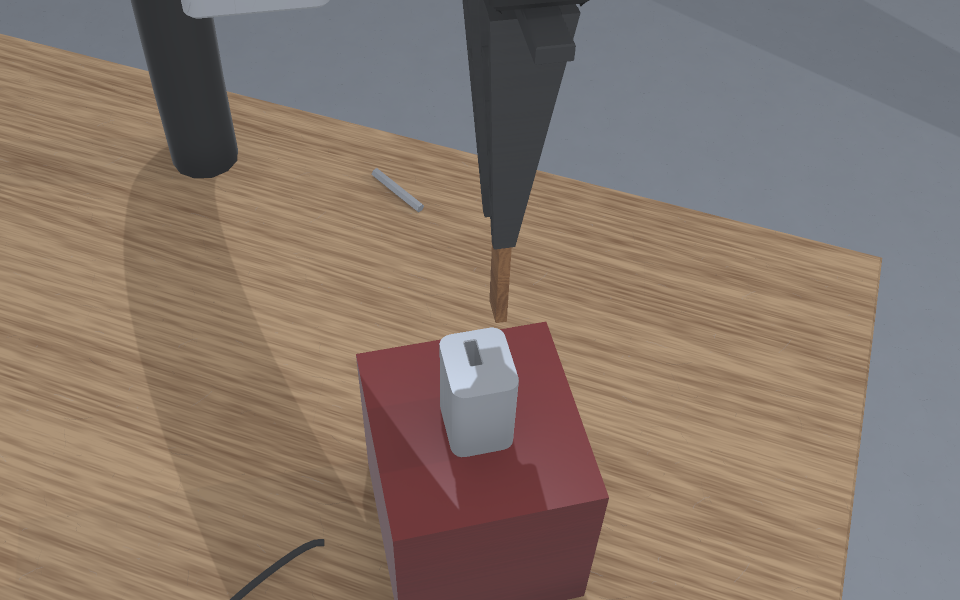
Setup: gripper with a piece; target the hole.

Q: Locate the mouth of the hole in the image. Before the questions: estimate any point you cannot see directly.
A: (473, 352)
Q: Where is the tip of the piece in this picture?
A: (498, 310)
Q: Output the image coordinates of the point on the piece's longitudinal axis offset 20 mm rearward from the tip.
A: (499, 280)
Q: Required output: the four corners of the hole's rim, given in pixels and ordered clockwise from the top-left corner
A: (463, 341), (475, 339), (482, 363), (470, 365)
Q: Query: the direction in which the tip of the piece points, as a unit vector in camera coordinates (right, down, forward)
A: [-0.02, 0.66, 0.75]
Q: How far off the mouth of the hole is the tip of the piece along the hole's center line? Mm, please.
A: 26.9 mm
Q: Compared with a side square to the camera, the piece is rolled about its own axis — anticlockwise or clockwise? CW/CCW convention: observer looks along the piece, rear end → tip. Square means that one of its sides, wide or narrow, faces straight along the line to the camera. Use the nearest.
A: anticlockwise
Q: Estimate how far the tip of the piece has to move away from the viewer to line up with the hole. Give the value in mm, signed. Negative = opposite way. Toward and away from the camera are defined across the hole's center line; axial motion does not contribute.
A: -3.6
